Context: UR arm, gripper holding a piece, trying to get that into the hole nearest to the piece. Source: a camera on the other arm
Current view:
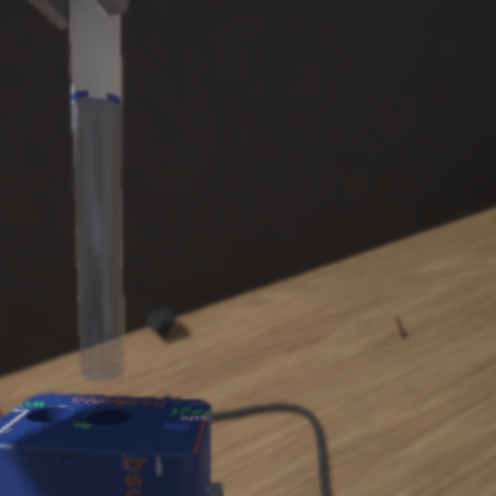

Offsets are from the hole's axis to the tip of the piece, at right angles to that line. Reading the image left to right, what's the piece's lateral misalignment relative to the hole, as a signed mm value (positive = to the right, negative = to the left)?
-1.0 mm
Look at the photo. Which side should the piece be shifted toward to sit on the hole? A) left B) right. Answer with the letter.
B
